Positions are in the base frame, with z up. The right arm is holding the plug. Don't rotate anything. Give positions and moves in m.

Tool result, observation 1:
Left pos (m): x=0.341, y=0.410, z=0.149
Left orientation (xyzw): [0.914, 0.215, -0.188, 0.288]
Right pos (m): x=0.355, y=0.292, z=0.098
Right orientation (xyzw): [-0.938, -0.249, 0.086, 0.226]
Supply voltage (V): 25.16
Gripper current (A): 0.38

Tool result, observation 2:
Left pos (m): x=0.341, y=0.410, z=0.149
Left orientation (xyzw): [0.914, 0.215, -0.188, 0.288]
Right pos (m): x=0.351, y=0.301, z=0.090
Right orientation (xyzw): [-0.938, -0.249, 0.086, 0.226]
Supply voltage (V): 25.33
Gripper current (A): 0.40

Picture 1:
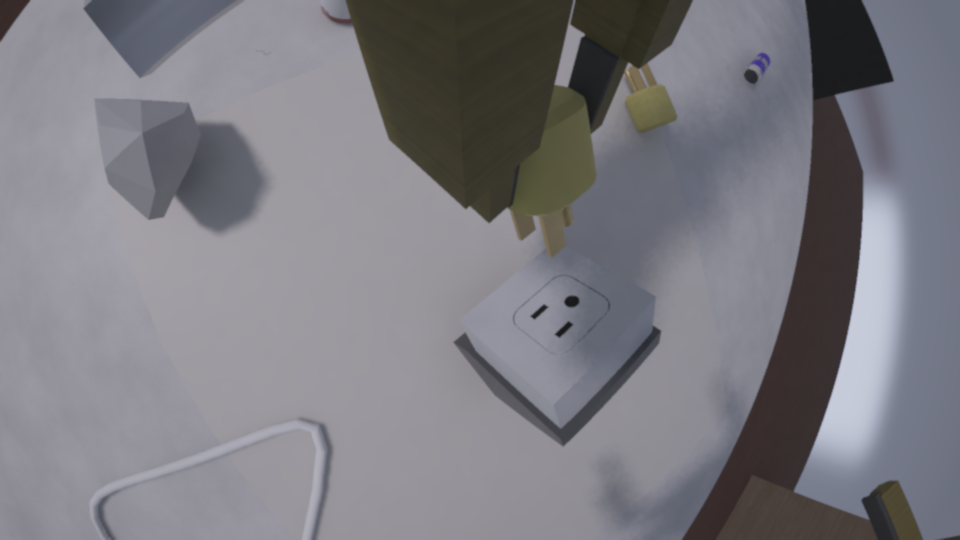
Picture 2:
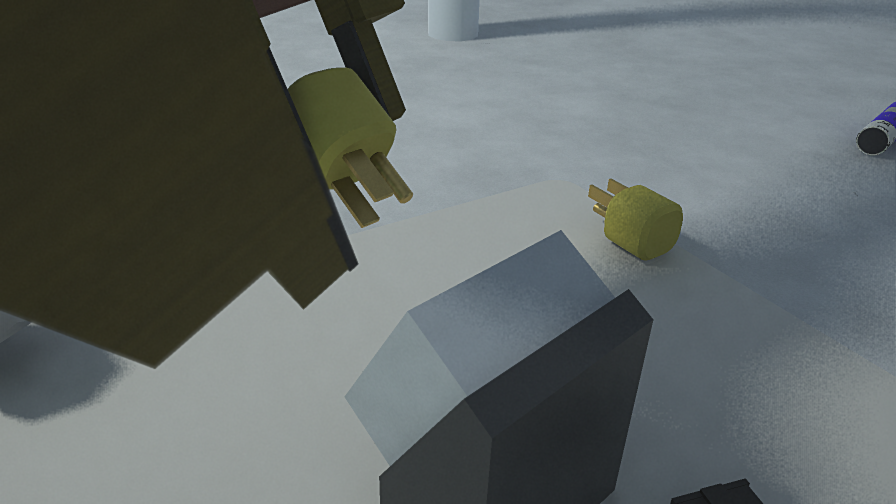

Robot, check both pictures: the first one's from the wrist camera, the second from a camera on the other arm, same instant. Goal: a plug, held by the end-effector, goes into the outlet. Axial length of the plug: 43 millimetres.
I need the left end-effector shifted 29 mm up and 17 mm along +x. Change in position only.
x=0.017, y=0.000, z=0.029
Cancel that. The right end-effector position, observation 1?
x=0.355, y=0.292, z=0.098
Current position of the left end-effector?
x=0.341, y=0.410, z=0.149
